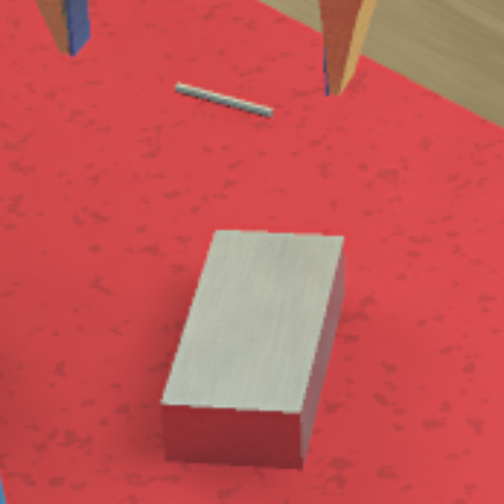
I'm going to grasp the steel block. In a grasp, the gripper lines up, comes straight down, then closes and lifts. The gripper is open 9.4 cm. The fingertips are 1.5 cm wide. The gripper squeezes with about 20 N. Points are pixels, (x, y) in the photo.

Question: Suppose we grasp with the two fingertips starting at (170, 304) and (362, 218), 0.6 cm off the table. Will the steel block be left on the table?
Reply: Yes
